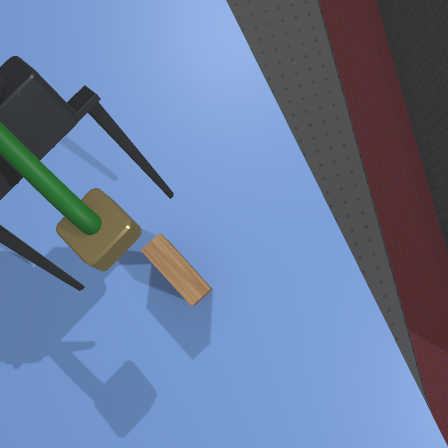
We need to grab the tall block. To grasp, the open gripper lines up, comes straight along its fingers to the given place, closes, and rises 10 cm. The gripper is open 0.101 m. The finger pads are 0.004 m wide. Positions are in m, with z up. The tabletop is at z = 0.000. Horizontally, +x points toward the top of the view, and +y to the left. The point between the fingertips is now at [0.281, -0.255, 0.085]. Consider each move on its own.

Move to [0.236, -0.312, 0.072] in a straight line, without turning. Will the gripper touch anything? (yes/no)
no

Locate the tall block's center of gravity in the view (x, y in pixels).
[179, 271]

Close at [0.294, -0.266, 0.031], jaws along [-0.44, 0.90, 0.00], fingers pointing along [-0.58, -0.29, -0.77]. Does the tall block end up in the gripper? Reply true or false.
false

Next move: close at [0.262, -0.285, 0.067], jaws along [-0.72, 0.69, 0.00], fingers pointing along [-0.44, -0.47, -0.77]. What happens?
It's held firmly, and lifts cleanly.

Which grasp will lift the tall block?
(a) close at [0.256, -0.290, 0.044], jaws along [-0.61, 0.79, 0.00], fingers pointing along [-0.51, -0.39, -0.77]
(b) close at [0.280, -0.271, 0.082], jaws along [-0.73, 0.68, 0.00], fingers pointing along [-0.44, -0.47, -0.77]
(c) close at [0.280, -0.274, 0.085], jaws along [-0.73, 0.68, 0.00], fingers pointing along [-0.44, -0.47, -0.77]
(a)
